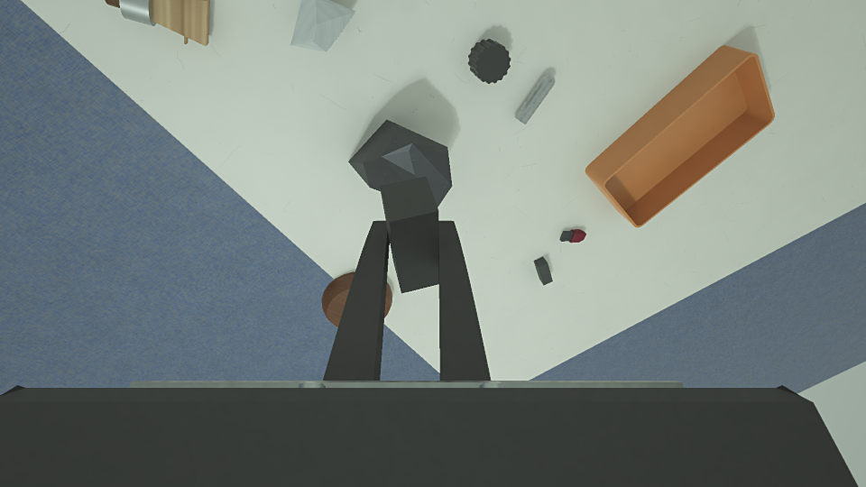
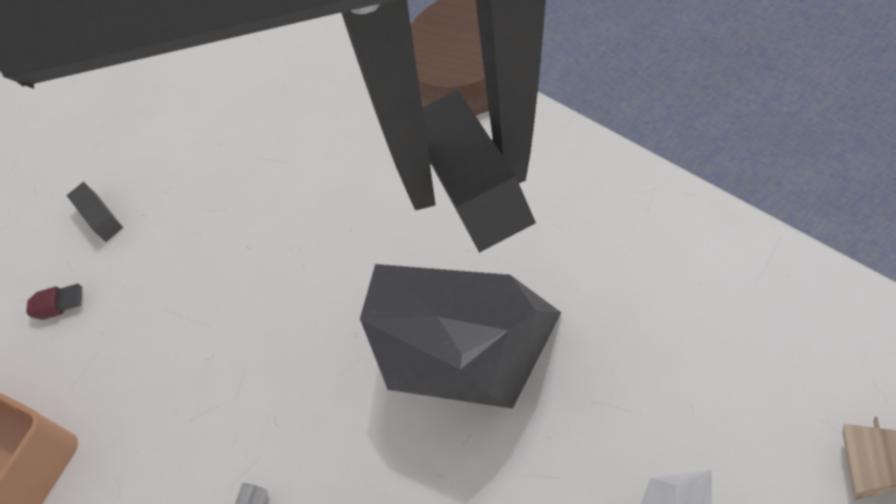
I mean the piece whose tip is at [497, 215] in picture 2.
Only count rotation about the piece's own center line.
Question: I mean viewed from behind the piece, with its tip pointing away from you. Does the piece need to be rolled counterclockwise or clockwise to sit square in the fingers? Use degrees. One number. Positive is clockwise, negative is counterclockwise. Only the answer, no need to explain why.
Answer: -15
